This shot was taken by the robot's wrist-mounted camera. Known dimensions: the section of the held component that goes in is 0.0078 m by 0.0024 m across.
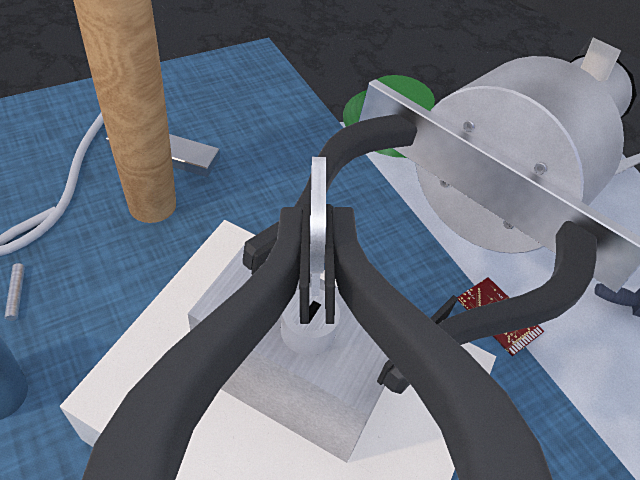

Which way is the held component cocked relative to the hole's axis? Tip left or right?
Right
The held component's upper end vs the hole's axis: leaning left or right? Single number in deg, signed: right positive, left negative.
-3
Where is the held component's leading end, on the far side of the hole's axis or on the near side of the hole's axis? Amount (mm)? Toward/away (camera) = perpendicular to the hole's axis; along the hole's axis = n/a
0.0 mm
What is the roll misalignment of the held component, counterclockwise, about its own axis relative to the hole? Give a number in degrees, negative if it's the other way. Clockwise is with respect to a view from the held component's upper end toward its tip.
28
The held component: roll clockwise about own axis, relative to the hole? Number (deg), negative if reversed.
-28
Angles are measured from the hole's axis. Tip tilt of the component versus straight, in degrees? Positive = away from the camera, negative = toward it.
+8°
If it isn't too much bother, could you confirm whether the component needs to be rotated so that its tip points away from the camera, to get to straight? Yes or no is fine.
No
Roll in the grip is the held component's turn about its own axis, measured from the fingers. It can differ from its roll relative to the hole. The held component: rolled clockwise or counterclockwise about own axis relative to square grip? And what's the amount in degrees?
1° clockwise
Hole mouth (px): (311, 311)
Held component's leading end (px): (315, 288)
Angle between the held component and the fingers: 60°
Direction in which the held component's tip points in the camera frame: [-0.02, 0.52, 0.85]
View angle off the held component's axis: 26°
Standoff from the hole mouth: 14.1 mm
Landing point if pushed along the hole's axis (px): (311, 311)
